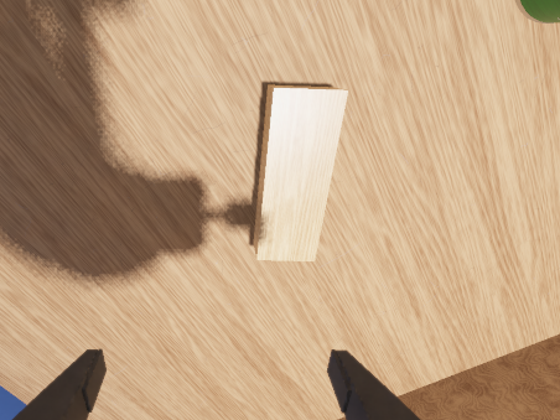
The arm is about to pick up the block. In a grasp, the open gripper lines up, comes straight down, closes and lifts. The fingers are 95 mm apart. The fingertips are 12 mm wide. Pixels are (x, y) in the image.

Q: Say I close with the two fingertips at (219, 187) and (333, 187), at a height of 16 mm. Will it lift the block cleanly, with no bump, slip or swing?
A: Yes
